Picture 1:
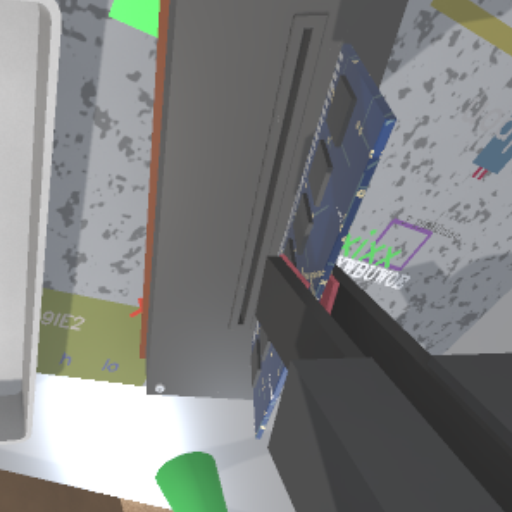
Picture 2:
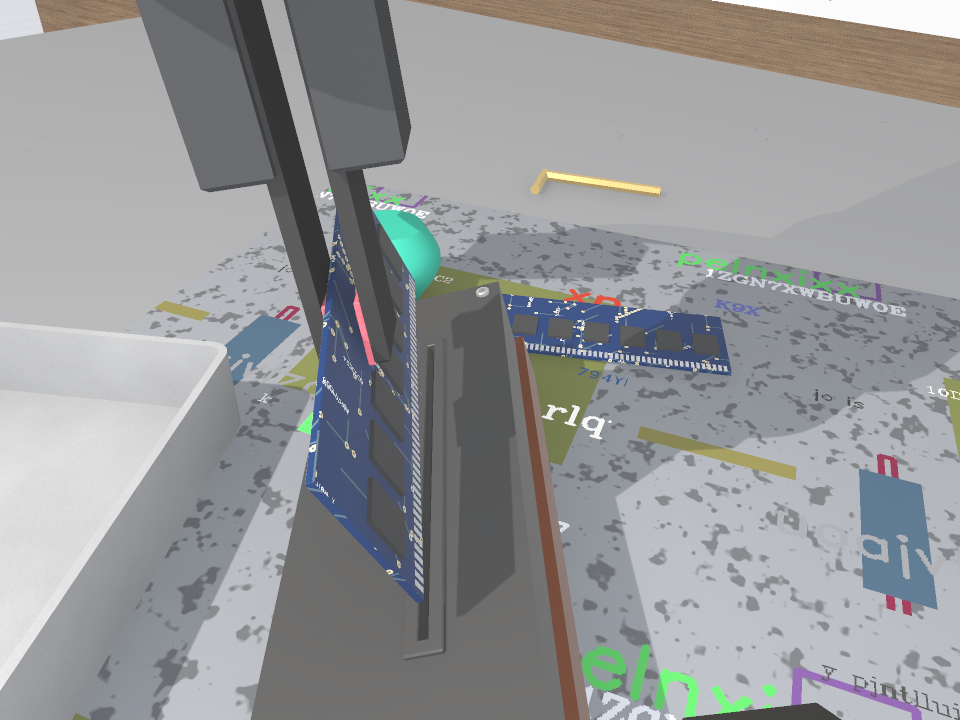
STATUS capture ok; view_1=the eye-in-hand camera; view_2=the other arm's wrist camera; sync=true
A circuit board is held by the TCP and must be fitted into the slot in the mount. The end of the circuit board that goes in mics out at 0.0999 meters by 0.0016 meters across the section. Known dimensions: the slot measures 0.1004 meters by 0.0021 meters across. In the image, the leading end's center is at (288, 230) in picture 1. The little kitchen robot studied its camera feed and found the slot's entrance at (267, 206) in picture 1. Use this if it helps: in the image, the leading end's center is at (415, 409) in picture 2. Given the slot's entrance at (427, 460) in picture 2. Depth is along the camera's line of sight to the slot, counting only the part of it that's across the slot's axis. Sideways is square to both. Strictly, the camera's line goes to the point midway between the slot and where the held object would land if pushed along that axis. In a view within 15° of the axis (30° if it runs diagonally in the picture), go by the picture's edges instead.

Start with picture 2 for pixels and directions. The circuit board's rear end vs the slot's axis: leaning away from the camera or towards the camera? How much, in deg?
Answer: Towards, 5°

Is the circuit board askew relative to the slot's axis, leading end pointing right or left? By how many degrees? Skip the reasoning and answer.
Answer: Right, 10°
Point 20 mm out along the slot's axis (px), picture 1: (284, 238)
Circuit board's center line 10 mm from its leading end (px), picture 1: (291, 252)
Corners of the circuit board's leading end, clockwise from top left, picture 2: (410, 288), (415, 286), (424, 588), (416, 590)
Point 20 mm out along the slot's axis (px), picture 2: (403, 398)
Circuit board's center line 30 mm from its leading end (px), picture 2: (353, 319)
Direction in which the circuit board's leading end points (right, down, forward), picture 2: [0.38, 0.66, 0.65]
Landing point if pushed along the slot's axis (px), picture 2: (434, 458)
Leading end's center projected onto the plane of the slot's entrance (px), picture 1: (274, 206)
